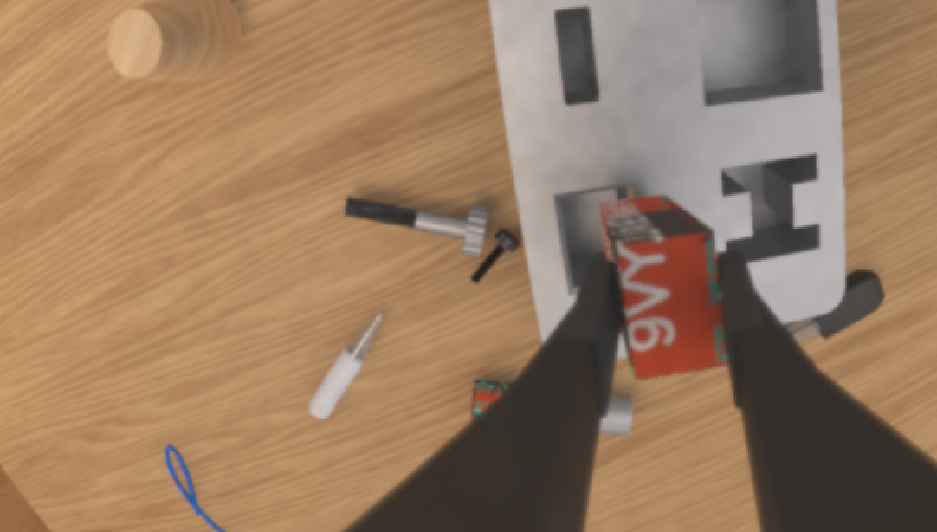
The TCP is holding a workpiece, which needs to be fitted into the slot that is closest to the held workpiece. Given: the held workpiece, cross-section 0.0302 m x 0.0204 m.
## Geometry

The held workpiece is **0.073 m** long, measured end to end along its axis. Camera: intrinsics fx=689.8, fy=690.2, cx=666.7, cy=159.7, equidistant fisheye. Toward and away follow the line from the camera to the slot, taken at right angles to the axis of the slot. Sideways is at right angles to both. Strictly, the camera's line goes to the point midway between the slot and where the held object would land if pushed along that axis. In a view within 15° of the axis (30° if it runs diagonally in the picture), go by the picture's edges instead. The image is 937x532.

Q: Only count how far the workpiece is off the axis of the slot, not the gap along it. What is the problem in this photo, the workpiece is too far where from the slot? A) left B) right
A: B
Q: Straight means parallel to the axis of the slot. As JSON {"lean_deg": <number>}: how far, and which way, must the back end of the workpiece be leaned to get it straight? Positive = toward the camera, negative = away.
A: {"lean_deg": -11.2}
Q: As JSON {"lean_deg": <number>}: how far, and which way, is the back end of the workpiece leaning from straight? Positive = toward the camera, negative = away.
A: {"lean_deg": 11.2}
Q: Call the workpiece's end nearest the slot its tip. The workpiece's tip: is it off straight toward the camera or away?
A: Away, by 11.2°.
